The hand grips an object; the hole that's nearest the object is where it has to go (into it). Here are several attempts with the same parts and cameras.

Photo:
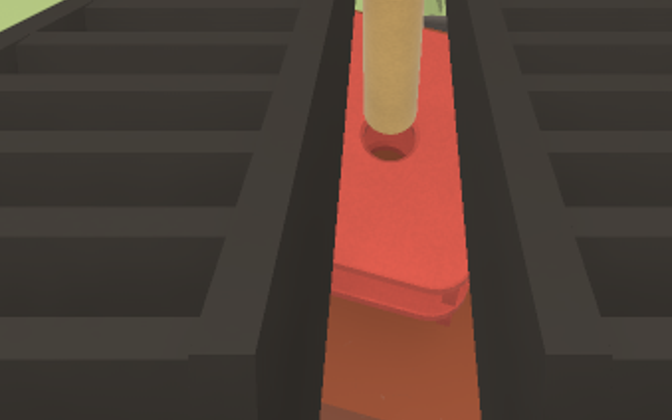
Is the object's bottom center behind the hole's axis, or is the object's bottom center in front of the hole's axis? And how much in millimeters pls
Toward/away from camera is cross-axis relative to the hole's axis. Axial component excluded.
7.6 mm in front

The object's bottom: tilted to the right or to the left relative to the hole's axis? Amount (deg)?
2° right
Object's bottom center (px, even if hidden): (390, 112)
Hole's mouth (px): (390, 134)
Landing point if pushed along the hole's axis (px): (383, 166)

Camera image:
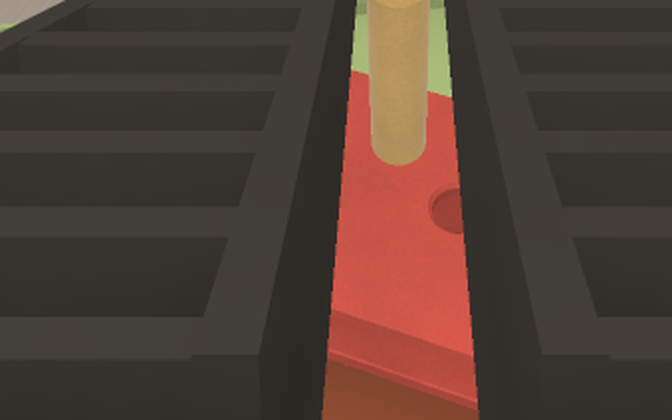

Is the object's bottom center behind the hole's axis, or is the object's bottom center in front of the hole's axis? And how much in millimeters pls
4.1 mm in front

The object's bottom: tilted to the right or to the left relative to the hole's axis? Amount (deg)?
1° right
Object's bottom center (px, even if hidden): (398, 143)
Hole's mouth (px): (459, 207)
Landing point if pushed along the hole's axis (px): (395, 219)

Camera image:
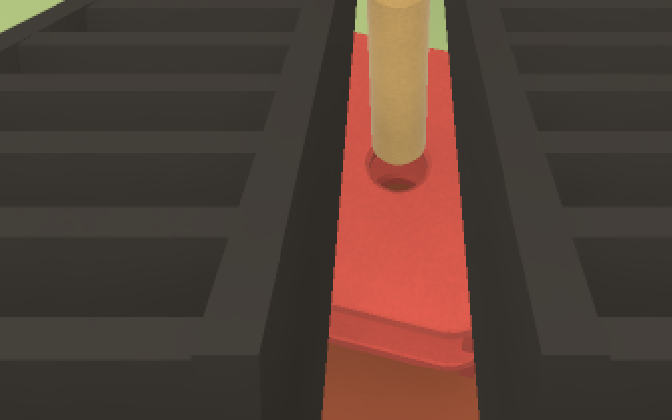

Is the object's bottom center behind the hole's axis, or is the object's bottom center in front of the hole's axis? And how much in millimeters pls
0.2 mm in front

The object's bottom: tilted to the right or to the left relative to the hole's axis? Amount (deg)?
0°
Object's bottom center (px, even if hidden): (398, 143)
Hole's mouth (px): (398, 162)
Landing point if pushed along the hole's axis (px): (398, 163)
